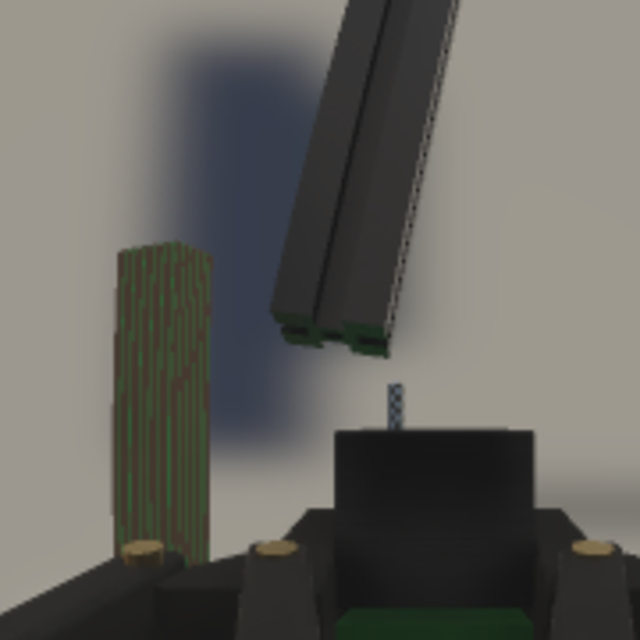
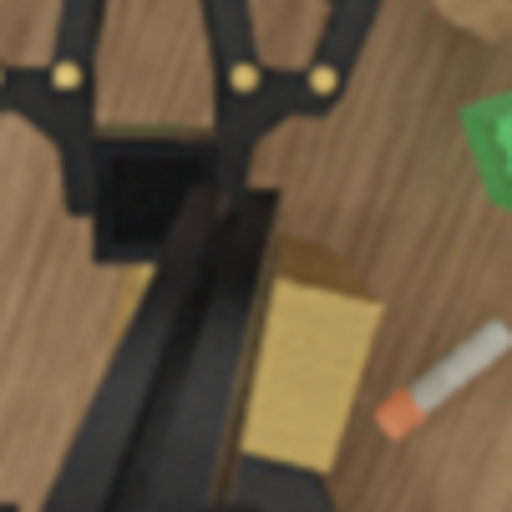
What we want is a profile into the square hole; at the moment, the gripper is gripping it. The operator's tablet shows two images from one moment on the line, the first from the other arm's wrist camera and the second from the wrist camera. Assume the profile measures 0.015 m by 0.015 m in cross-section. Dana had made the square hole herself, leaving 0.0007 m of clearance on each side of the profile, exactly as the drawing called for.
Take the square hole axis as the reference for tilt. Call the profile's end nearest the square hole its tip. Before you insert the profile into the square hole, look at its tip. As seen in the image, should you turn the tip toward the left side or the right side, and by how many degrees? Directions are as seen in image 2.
The left side, 10 degrees

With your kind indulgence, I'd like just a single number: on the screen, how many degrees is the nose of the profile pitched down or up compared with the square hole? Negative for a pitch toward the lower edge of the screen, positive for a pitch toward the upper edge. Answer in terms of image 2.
+9°

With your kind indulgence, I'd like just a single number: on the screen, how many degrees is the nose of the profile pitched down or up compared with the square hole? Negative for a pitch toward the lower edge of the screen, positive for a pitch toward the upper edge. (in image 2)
+9°

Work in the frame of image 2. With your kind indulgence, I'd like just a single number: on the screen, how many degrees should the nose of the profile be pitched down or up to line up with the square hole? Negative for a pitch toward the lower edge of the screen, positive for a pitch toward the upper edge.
-9°

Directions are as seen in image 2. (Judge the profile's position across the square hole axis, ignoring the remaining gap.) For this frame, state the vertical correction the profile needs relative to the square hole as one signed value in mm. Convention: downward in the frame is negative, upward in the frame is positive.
+2 mm

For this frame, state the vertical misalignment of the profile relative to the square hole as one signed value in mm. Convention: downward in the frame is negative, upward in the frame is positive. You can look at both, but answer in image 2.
-2 mm

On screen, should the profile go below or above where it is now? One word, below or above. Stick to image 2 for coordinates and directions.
above

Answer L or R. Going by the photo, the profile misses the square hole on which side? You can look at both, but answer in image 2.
R
